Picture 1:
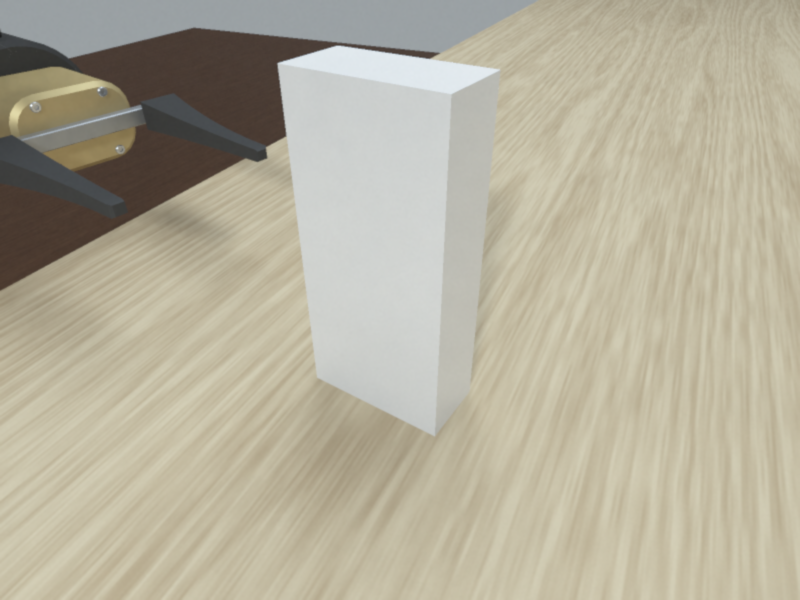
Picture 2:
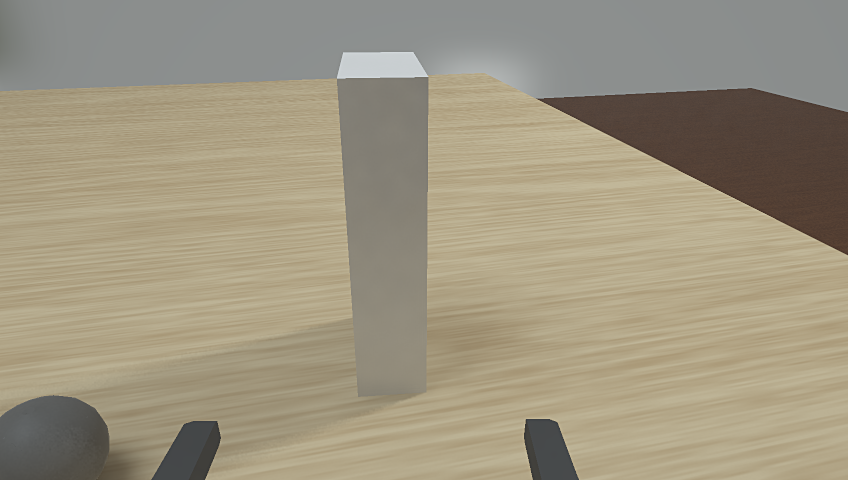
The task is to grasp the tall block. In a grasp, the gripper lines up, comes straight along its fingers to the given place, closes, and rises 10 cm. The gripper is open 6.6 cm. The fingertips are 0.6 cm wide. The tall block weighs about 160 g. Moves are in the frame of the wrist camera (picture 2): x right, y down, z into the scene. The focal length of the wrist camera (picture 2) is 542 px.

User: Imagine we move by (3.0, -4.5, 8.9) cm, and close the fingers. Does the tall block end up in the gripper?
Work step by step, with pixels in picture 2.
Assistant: Open fingertips: (385, 227) and (558, 227)
Their height above the table: 6.2 cm
Way in: a finger hits the tall block at (366, 249).
Answer: No.

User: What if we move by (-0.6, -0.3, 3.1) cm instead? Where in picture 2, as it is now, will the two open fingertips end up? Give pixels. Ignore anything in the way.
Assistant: (241, 379) and (482, 377)

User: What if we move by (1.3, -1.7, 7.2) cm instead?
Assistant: (335, 307) and (524, 306)

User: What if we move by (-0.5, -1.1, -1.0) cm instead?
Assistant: (173, 390) and (507, 389)

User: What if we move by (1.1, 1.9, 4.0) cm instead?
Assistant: (310, 445) and (537, 444)

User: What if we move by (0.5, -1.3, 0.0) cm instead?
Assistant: (241, 370) and (546, 368)

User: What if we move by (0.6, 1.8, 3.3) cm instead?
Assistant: (286, 451) and (523, 450)

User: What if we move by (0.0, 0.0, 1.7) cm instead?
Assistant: (244, 405) and (512, 404)
